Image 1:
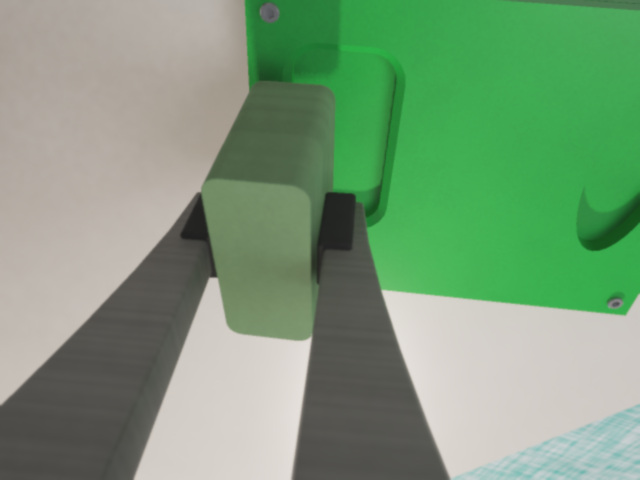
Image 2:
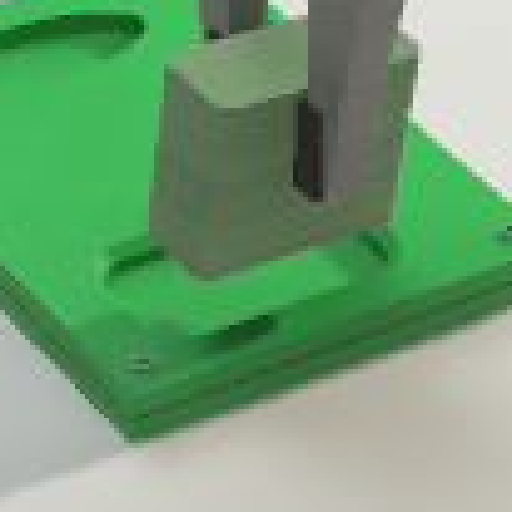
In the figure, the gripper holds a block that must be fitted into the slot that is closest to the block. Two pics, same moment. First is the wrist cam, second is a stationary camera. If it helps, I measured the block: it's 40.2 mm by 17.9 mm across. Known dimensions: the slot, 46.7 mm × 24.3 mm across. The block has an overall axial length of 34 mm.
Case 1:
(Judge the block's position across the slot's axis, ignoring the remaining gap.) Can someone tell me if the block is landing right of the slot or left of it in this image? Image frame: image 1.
It's landing left of it.

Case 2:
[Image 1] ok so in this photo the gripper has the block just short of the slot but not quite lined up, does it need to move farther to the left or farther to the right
farther to the right

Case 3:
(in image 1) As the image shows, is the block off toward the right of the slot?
No

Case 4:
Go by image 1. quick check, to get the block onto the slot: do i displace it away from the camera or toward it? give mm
away from the camera, 0.9 mm

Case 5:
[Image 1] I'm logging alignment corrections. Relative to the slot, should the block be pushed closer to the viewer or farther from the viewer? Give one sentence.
It should be pushed farther from the viewer.

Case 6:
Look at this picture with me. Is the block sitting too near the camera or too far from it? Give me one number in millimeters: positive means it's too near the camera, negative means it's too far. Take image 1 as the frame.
+0.9 mm

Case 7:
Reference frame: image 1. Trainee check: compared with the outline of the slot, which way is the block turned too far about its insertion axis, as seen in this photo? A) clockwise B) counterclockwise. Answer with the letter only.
B

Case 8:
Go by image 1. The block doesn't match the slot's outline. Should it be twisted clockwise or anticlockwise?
clockwise

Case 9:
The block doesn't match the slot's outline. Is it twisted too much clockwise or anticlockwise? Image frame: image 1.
anticlockwise

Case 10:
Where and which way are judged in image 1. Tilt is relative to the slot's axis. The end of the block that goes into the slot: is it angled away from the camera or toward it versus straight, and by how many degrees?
Toward the camera, 4°

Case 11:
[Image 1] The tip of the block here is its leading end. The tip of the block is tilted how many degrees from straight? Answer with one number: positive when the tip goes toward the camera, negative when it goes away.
+4°
